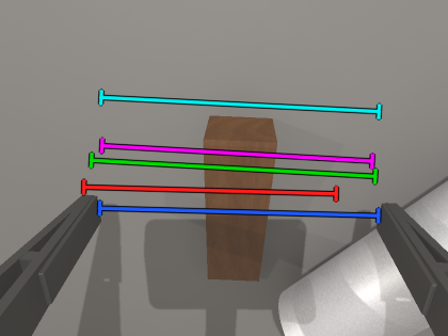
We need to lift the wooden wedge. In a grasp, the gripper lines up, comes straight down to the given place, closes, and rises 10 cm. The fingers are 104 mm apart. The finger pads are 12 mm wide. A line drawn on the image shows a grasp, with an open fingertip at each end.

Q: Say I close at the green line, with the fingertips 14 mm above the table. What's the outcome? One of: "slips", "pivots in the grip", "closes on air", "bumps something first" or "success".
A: success
